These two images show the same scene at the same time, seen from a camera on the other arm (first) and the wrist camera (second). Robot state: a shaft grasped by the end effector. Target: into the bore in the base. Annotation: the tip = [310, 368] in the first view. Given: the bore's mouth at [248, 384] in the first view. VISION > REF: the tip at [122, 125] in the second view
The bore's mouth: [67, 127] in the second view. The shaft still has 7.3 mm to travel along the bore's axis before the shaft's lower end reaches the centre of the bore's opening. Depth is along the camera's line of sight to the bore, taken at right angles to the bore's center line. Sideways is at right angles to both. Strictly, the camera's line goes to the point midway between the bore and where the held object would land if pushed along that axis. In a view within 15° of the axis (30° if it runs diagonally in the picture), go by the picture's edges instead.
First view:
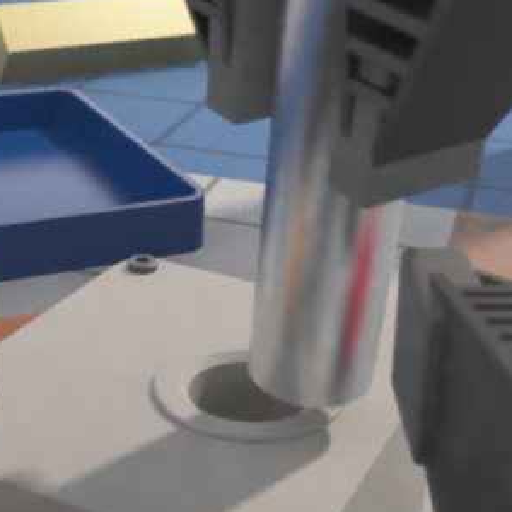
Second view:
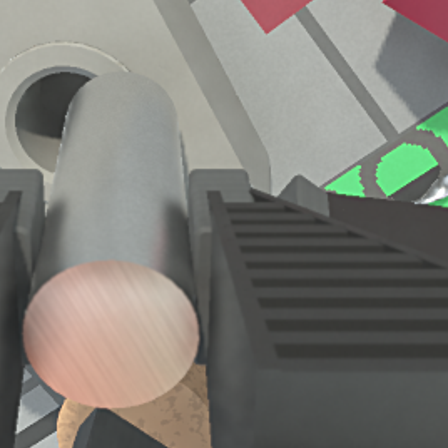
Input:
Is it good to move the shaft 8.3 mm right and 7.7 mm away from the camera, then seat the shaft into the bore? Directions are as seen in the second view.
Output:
Not yet. That move goes the wrong way. Swing the shaft's back end 7° left, pivoting on its tip. Shift the shaft 8.3 mm left and 7.7 mm away from the camera. Then push it straight in.
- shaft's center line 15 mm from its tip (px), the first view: [321, 284]
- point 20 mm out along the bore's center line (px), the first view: [255, 270]
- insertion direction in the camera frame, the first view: [-0.04, 0.89, 0.44]
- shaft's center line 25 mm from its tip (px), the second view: [118, 186]
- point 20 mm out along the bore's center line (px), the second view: [44, 166]
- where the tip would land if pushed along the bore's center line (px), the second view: [127, 112]
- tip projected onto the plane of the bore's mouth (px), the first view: [306, 409]
